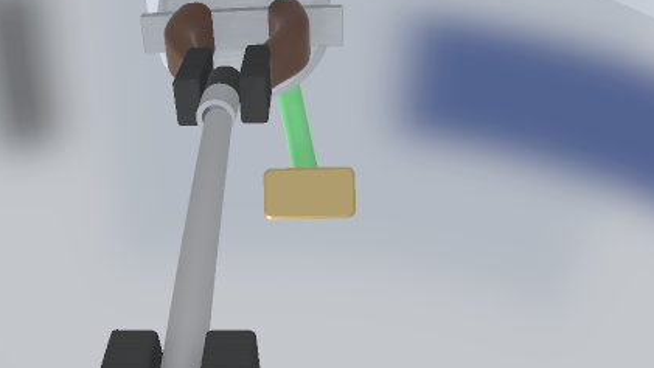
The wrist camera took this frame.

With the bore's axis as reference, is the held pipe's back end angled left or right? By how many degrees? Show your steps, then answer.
Tip at (218, 121)
50 mm back along its center line: (203, 220)
If it were straight, that would be at (193, 216)
The difference has a component of 10.0 px right
At about 4.2 px/mm, that's 10.0 / 4.2 = 2.4 mm
Its back end leans asin(2.4 / 50) = 3° that way, so its tip points left
=> Right, 3 deg
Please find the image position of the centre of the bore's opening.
(215, 117)
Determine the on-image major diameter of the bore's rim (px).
28 px
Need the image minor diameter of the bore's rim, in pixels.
25 px
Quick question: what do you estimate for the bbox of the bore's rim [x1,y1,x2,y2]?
[201, 104, 229, 130]
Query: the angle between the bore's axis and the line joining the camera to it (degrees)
28 deg
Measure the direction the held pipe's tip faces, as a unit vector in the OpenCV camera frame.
[-0.05, -0.57, 0.82]
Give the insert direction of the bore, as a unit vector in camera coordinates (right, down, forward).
[0.00, -0.55, 0.83]
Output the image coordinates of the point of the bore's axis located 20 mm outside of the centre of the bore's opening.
(207, 148)
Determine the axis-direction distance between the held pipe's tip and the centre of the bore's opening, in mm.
7.9 mm
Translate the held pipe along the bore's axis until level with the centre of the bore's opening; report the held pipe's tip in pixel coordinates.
(221, 109)
